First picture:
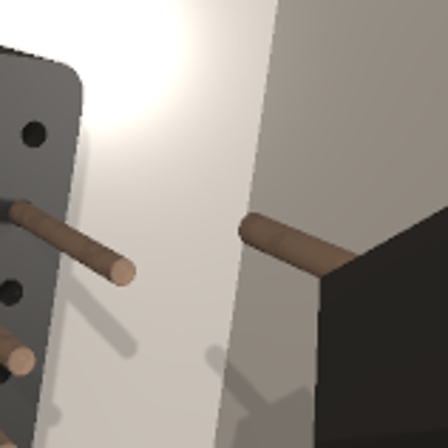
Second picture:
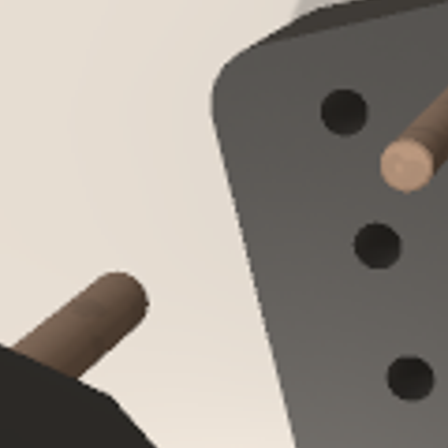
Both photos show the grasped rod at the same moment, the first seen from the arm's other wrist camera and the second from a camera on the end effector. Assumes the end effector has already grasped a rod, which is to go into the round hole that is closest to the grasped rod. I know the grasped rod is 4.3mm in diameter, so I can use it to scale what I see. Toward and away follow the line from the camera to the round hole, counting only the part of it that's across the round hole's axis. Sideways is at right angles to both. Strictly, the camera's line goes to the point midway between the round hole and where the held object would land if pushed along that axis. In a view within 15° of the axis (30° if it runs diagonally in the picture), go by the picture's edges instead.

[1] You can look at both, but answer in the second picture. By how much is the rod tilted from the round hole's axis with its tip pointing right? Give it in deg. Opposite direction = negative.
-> 0
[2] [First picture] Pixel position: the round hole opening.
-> [34, 134]
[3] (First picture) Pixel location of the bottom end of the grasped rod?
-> [252, 228]
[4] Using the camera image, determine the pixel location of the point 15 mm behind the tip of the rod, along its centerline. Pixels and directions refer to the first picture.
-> [313, 255]
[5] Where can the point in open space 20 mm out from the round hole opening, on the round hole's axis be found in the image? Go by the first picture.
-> [75, 152]
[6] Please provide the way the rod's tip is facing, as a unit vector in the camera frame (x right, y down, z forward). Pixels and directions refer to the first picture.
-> [-0.35, -0.02, 0.94]
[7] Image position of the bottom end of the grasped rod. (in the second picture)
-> [119, 300]
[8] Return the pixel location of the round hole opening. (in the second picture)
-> [344, 112]
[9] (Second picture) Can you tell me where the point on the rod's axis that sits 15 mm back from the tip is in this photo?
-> [54, 355]
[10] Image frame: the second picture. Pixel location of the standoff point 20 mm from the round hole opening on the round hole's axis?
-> [302, 147]
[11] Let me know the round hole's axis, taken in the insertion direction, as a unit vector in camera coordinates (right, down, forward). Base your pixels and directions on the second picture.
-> [0.39, -0.18, 0.90]
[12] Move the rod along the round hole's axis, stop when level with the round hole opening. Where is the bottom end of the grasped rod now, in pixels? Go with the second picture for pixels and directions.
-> [344, 112]
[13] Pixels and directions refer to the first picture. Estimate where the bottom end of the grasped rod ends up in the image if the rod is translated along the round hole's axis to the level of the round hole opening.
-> [34, 134]
